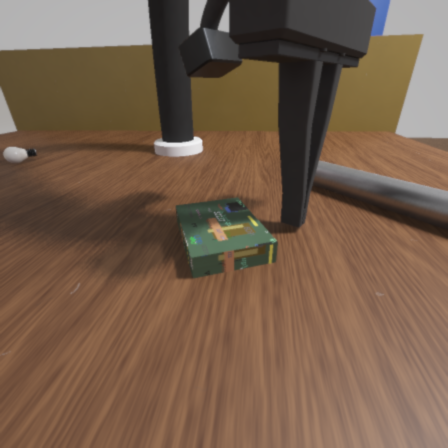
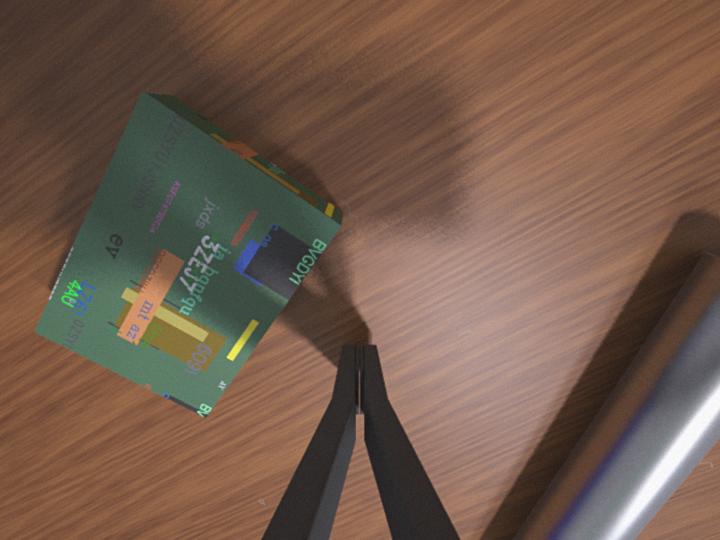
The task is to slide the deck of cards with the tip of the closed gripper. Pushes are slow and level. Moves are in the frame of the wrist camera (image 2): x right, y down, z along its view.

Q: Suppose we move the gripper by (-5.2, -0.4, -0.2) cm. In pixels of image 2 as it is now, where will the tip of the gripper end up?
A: (212, 355)

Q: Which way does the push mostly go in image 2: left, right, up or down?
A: left

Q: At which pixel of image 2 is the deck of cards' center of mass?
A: (191, 271)

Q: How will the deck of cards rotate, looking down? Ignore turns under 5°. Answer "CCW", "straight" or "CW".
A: CW
